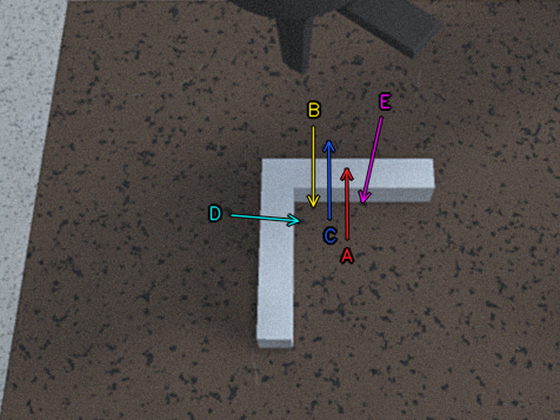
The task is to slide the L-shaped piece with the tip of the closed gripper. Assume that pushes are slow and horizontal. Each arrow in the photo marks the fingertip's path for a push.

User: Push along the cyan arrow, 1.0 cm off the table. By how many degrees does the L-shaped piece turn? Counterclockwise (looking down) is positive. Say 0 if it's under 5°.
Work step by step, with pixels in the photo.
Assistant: The push goes from [231, 215] to [298, 220].
In the photo, it goes mostly right.
The center of mass is at [314, 219].
The push's line passes through the center of mass.
Pushing right, through the center of mass, slides it with almost no turn.
Answer: 0
